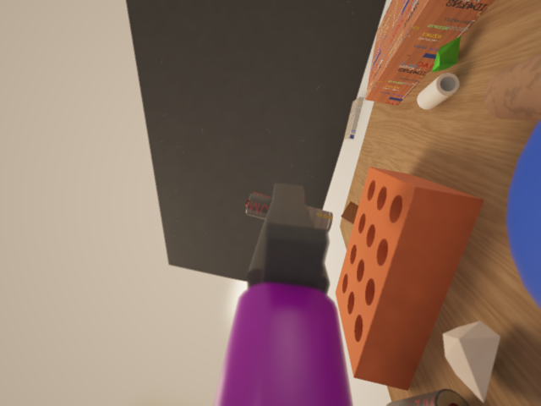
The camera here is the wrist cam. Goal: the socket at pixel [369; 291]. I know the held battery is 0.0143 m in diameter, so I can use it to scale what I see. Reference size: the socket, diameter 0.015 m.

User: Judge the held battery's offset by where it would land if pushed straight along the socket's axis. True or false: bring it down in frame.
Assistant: True
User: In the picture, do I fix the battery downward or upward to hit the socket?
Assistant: Fix it downward in the picture.
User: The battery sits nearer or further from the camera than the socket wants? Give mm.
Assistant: Further, 4.7 mm.
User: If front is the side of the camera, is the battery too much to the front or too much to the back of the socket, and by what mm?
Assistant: Too much to the back, 4.7 mm.
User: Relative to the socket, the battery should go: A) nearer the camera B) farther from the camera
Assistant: A
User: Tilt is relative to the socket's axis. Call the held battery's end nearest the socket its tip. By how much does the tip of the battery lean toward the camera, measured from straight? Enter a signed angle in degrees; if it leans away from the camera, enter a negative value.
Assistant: -4.0°
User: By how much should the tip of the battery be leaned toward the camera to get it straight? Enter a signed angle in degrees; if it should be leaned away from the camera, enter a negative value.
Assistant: 4.0°
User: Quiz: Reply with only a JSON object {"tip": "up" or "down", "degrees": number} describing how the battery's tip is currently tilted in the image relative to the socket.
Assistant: {"tip": "down", "degrees": 2.7}
